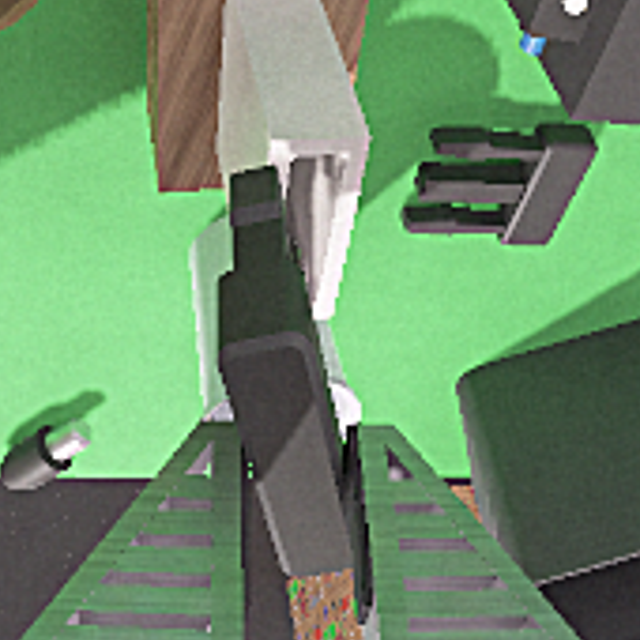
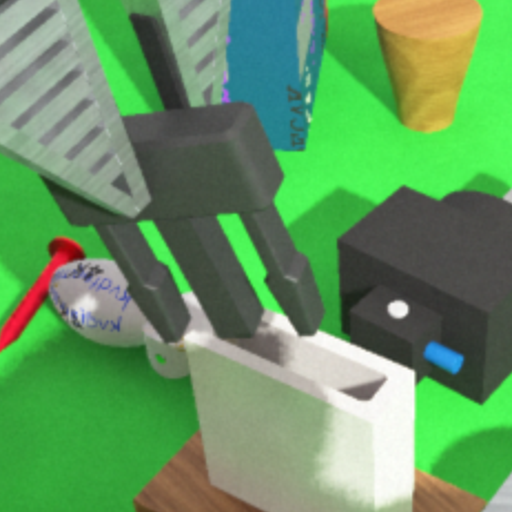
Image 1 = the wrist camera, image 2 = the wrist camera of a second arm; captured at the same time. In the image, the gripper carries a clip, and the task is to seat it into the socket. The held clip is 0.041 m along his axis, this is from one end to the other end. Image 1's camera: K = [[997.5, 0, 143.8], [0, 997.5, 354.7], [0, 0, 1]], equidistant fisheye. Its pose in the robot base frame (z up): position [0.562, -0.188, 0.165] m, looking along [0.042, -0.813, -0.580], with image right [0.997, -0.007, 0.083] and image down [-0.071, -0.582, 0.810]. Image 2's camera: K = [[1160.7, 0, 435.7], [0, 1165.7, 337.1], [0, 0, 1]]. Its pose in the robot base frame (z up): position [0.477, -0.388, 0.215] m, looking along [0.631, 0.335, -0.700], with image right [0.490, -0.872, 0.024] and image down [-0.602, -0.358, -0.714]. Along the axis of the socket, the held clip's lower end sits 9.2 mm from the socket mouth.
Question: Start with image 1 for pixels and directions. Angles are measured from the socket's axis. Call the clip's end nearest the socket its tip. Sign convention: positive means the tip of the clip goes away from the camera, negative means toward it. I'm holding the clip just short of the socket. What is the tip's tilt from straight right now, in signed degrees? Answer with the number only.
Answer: 17
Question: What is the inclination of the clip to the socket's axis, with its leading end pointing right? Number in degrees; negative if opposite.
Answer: 3
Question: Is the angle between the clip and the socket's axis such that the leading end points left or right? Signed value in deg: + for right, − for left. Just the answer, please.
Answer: 3
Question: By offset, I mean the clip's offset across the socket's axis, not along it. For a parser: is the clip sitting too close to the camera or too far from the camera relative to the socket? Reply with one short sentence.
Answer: It is too close to the camera.
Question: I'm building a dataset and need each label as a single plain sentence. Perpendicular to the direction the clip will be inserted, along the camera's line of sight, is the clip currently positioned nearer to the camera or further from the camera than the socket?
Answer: It is positioned nearer to the camera.
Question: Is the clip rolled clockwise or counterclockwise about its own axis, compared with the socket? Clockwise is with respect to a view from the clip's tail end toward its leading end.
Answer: Counterclockwise
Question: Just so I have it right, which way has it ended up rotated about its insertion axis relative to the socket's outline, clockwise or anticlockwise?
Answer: Anticlockwise
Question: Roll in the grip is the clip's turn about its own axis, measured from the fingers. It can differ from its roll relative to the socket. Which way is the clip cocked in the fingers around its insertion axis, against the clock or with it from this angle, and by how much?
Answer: Against the clock, 17°
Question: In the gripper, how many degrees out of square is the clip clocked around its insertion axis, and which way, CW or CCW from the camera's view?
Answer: 17° CCW
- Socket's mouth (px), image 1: (305, 238)
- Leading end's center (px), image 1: (276, 259)
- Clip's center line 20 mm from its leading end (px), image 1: (285, 349)
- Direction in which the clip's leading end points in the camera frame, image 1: [0.05, -0.63, 0.78]
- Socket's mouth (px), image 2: (298, 354)
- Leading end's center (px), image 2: (243, 326)
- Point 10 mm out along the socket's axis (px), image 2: (294, 313)
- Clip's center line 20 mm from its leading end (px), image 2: (195, 237)
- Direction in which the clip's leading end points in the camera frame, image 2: [0.28, 0.70, 0.66]
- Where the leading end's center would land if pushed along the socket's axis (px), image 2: (248, 364)
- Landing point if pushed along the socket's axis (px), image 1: (266, 211)
